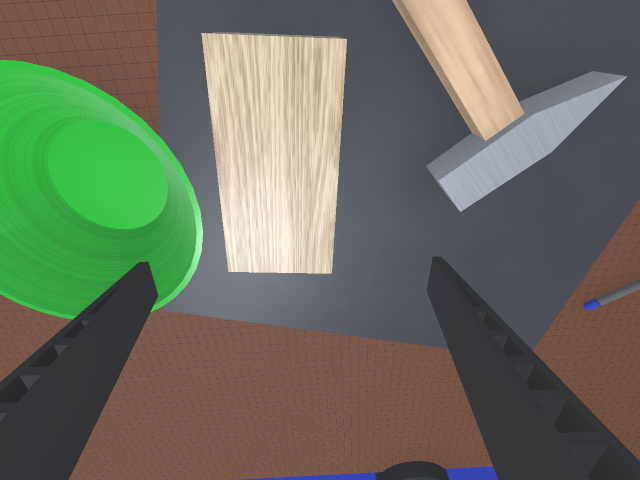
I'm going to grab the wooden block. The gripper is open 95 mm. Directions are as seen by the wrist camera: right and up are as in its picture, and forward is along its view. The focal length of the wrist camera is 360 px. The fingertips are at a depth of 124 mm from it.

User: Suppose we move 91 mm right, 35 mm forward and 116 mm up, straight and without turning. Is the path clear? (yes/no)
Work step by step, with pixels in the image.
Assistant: Path of the gripper's tip: (292, 276) to (505, 6)
Height above the table: 135 mm to 48 mm
Nothing is in the way.
Answer: yes
